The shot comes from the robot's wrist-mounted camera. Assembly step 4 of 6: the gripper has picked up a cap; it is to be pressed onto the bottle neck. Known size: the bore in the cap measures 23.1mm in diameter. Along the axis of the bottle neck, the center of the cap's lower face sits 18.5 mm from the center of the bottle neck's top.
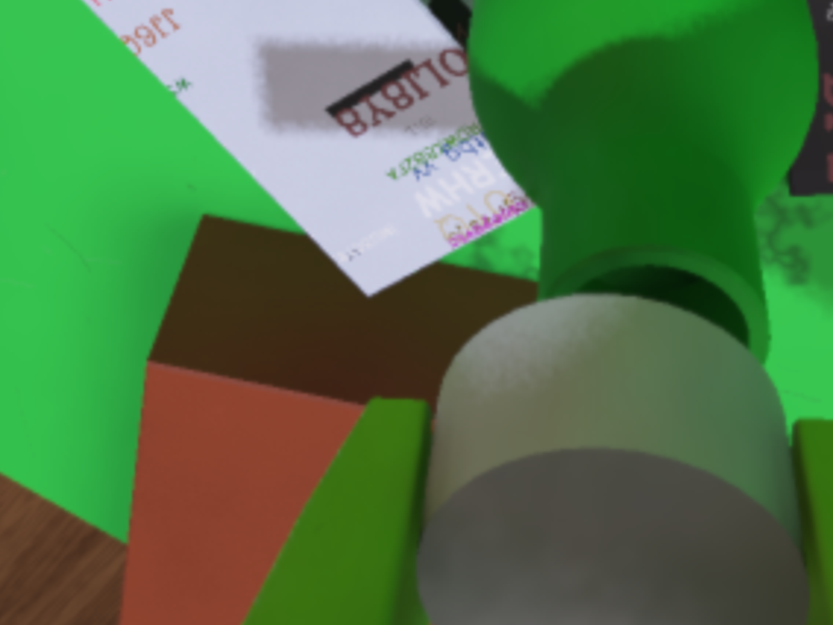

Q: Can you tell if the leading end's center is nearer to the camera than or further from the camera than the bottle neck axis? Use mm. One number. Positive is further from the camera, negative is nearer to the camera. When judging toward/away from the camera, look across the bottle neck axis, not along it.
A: -11
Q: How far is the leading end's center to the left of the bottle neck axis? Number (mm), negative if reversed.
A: 4
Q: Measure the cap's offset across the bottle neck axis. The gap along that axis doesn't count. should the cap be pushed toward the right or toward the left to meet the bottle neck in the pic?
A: toward the right
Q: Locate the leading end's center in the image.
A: [609, 424]
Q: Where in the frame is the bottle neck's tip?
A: [652, 339]
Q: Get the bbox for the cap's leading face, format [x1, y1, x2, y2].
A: [439, 291, 786, 545]
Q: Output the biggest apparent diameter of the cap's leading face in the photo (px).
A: 348 px
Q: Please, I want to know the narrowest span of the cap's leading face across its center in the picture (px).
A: 251 px
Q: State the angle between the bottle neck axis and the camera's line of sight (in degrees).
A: 47 degrees
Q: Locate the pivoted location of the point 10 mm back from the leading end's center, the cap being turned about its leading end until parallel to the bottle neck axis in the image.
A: [610, 544]
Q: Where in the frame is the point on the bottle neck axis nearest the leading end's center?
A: [660, 521]
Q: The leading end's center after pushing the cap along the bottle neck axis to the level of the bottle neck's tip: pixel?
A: [608, 250]
